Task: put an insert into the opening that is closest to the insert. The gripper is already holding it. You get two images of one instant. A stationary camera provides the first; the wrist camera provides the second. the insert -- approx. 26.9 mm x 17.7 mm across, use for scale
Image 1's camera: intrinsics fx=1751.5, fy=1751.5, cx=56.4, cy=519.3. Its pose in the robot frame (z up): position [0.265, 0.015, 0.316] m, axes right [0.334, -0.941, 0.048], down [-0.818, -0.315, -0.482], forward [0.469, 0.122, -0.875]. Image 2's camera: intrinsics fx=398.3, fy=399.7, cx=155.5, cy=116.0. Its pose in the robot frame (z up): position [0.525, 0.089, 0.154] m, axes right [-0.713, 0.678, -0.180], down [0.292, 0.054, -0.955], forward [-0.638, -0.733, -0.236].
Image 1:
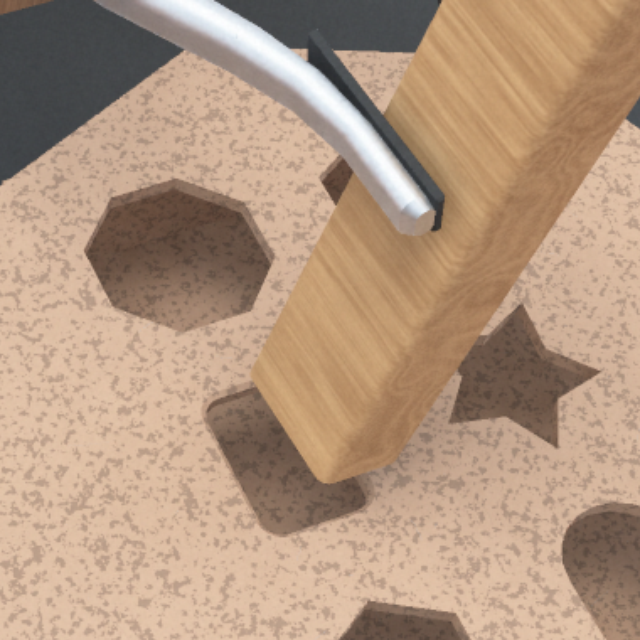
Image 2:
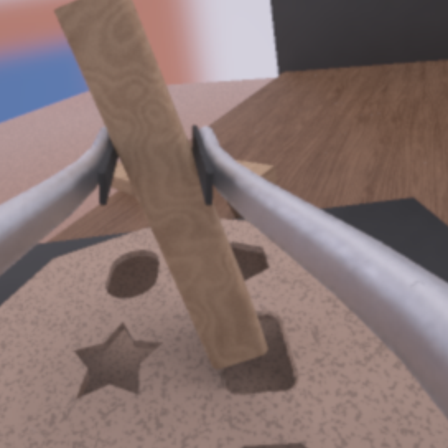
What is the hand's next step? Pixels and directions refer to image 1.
Swing the insert's back end 8 degrees left and 8 degrees towards the camera, pivoting on its bottom. Turn it 4 degrees clockwise, as seen from its back end. Move the insert 4 mm left and 4 mm towards the camera. Then guide it straight in.
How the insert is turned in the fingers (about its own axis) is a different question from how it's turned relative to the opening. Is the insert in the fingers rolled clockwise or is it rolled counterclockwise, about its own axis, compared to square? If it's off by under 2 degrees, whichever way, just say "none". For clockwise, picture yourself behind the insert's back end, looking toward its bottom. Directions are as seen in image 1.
none
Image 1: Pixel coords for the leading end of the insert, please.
[322, 414]
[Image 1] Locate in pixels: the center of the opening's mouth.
[287, 451]
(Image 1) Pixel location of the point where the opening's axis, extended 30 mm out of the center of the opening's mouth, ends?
[316, 358]
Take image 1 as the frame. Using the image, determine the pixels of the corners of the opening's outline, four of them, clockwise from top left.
[199, 402], [302, 368], [377, 501], [270, 538]
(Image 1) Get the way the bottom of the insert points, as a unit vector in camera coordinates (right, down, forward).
[-0.23, 0.54, 0.81]
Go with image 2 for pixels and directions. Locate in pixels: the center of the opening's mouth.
[253, 347]
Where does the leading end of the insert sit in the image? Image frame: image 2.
[232, 327]
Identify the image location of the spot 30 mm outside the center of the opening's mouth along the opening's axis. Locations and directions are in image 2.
[241, 269]
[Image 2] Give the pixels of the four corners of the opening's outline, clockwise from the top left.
[217, 316], [276, 311], [298, 387], [224, 392]
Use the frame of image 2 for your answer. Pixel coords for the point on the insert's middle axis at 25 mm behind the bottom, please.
[206, 265]
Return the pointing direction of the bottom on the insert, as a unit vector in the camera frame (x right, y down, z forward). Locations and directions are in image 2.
[0.37, 0.90, 0.22]
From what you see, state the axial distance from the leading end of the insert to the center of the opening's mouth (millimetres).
9
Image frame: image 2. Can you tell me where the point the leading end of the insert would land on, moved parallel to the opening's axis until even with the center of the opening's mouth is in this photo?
[236, 349]
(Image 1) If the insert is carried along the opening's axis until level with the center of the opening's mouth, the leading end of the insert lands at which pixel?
[314, 440]
